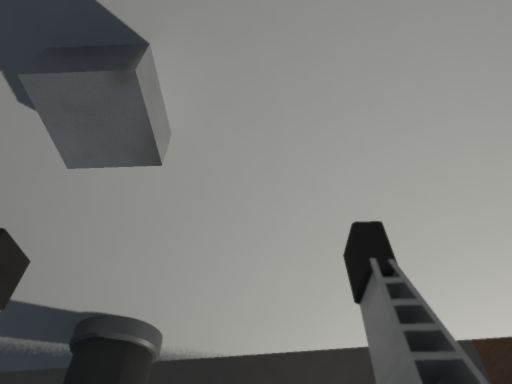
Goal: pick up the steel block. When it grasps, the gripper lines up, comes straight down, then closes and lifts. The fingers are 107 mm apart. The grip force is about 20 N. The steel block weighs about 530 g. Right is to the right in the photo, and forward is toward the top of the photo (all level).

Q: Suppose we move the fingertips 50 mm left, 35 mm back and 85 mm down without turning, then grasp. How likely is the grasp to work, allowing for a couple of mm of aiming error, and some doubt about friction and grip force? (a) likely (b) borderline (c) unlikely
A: c
